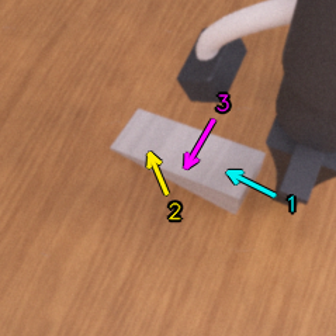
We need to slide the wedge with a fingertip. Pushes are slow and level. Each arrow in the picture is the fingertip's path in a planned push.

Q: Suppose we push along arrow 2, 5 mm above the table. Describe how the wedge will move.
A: It slides, and turns clockwise by about 20° (seen from above).
